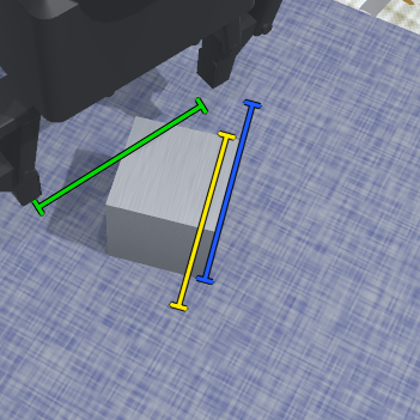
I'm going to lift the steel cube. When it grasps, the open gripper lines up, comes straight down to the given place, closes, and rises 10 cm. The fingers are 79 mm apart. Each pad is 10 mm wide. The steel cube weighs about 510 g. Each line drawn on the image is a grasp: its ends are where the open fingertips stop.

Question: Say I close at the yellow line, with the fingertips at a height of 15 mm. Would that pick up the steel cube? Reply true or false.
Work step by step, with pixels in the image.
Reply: Open fingertips: (178, 306) and (226, 135)
Way in: clear.
The fingers overlap it by 26 mm from their tips.
Width at the pads: 40 mm
Once gripped, the pads press on it head-on.
Weight: about 510 g
Center of mass: (171, 199), 13 mm horizontally from the middle of where it's gripped
The pads can hold that.
Answer: true
